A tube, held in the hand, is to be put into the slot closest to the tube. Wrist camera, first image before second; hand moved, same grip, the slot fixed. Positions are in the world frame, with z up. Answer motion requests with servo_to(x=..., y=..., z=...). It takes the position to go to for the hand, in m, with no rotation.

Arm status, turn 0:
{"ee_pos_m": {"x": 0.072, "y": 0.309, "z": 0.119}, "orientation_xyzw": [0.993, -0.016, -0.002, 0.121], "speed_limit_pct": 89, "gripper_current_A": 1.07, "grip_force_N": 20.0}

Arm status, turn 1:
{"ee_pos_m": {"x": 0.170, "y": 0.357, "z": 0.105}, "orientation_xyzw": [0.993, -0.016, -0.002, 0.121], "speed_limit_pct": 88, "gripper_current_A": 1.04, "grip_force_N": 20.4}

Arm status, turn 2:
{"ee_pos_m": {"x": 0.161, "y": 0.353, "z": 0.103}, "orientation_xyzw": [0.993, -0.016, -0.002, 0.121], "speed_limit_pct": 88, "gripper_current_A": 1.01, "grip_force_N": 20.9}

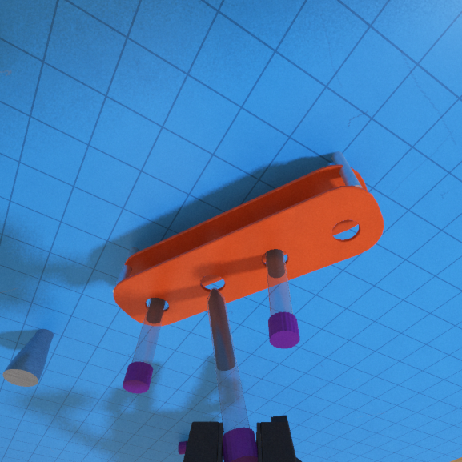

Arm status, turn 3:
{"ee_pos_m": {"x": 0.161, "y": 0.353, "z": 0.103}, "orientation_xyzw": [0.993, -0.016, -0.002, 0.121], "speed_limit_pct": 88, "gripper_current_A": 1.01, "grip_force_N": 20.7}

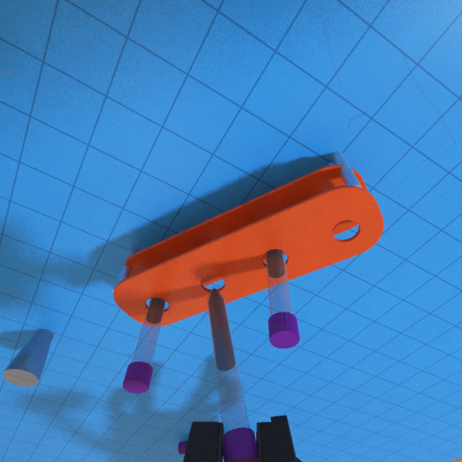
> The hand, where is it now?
{"x": 0.161, "y": 0.353, "z": 0.103}

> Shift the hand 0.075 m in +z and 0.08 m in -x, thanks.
servo_to(x=0.081, y=0.353, z=0.178)
